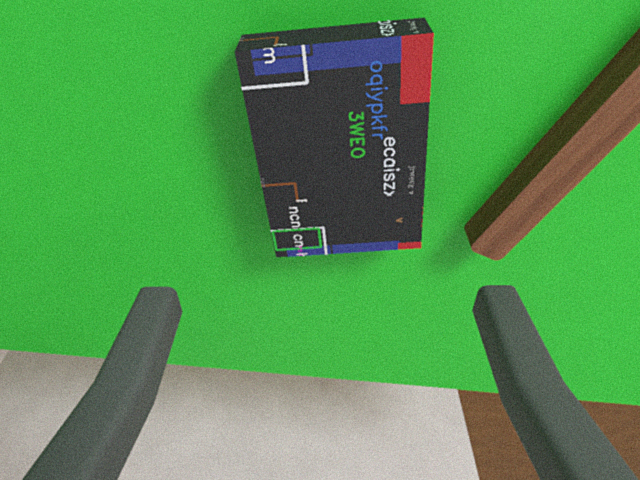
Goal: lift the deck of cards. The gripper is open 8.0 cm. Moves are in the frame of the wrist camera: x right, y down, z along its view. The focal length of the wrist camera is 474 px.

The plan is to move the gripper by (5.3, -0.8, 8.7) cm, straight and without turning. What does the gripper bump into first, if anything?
Nothing

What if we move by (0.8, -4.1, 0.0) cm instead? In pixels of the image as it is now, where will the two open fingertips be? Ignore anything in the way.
(207, 150) and (502, 148)

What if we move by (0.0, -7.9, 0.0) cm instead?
(179, 9) and (474, 6)

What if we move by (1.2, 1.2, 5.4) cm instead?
(251, 313) and (459, 312)
